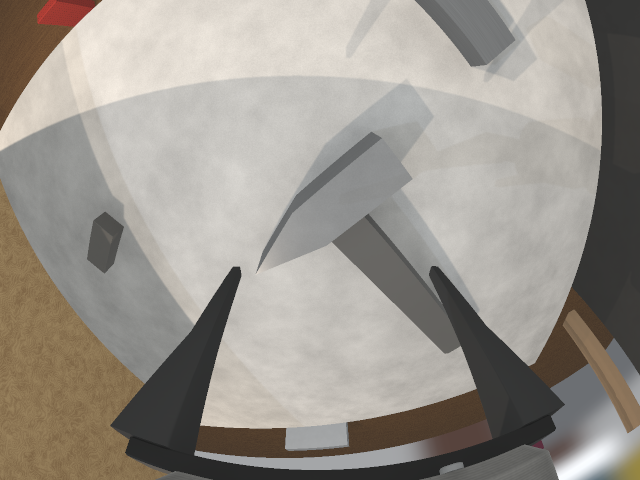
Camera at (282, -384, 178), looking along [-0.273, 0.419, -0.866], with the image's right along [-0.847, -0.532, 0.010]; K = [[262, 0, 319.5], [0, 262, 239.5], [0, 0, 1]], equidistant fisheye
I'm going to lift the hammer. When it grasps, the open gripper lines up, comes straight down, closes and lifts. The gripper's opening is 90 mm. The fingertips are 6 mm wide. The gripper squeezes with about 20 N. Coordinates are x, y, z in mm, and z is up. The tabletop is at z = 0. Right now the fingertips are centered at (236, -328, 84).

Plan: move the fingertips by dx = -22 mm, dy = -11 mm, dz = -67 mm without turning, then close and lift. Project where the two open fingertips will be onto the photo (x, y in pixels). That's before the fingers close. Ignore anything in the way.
(301, 215) and (427, 217)

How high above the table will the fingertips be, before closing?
17 mm

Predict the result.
A finger hits the hammer on the way in.

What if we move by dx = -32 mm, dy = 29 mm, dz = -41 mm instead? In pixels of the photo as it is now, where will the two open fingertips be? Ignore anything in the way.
(282, 284) and (411, 283)

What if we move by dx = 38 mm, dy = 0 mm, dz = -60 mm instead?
(213, 189) and (353, 187)
